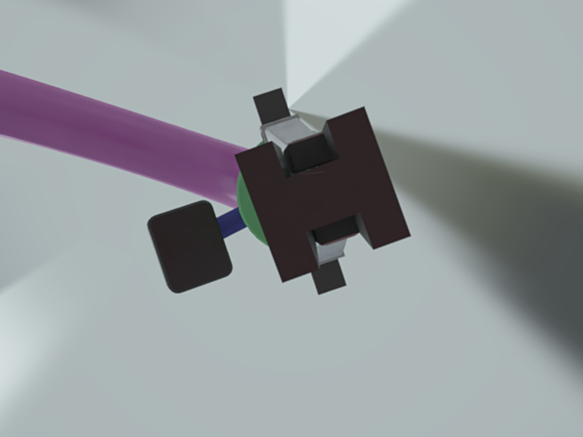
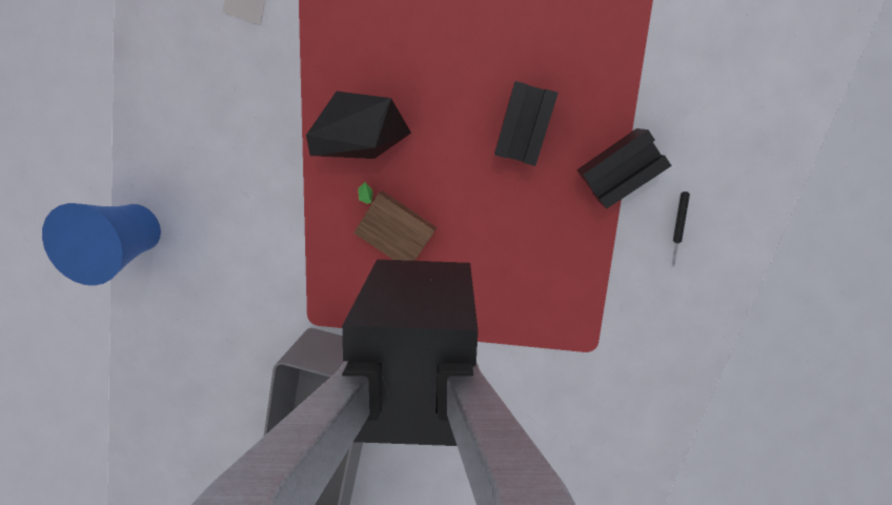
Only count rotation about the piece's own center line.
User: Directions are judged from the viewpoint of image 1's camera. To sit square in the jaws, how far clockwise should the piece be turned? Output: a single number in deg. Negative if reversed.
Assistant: 2
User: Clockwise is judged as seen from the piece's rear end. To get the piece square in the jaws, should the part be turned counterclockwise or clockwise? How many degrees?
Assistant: Counterclockwise, 2 degrees
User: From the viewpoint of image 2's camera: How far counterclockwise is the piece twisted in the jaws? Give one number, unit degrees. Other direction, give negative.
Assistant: -2
